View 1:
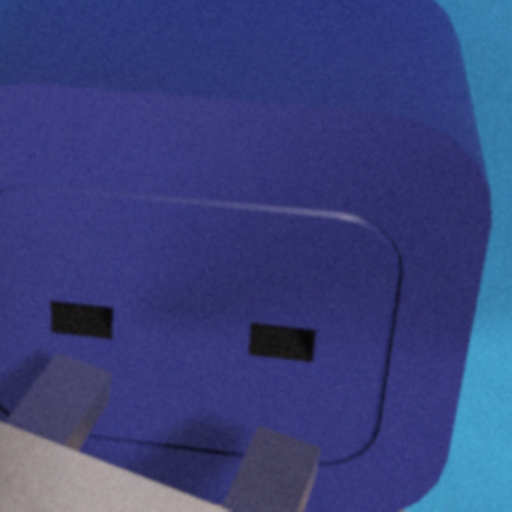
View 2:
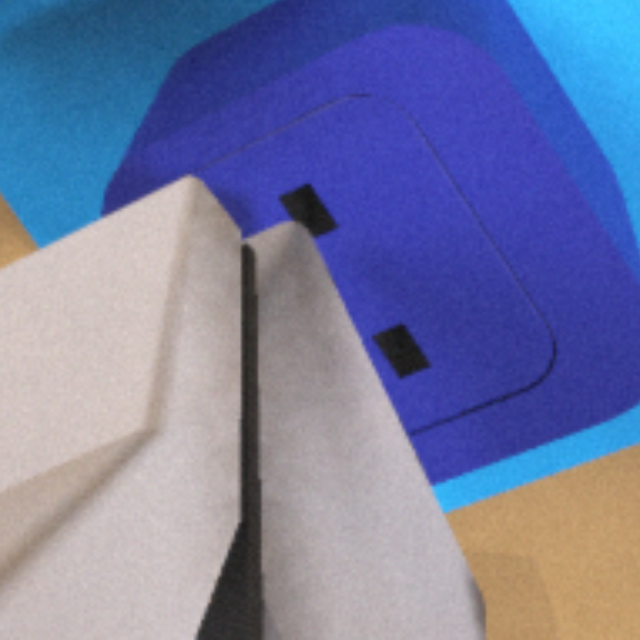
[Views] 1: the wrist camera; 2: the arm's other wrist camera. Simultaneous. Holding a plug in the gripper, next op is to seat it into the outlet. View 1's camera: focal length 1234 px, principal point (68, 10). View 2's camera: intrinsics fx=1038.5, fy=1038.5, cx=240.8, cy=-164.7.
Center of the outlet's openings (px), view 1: (180, 331)
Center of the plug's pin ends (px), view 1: (183, 411)
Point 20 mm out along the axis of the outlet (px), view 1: (160, 476)
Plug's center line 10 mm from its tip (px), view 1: (148, 474)
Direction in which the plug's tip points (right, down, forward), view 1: [0.41, -0.32, 0.85]
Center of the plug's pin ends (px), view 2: (352, 355)
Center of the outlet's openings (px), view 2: (355, 282)
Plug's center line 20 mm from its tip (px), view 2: (331, 450)
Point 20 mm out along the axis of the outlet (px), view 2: (341, 404)
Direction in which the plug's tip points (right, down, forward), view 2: [0.20, 0.04, 0.98]
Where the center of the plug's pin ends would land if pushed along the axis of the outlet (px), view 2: (359, 291)
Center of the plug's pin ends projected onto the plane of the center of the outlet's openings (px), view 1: (192, 334)
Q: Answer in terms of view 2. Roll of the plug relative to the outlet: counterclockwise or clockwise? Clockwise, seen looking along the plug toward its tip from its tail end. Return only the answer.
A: Clockwise
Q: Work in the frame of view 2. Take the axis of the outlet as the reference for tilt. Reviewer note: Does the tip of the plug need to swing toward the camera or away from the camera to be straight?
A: The tip needs to swing 16° toward the camera.
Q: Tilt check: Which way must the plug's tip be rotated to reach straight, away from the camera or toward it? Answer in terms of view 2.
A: The tip must be rotated 16° toward the camera.
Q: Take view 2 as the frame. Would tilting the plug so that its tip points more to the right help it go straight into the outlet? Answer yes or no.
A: no
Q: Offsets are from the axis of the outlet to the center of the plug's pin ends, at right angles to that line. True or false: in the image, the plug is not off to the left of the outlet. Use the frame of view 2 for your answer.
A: True
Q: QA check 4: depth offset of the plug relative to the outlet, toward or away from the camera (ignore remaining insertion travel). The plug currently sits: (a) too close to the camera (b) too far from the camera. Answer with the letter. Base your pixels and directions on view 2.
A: b
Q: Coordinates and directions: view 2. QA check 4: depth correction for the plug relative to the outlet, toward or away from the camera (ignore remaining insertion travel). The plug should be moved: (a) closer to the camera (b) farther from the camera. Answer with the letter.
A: a
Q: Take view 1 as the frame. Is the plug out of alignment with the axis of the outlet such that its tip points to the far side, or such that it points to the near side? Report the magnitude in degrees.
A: Far side, 6°
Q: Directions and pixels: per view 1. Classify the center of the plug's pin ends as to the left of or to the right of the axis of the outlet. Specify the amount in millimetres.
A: Right, 1 mm
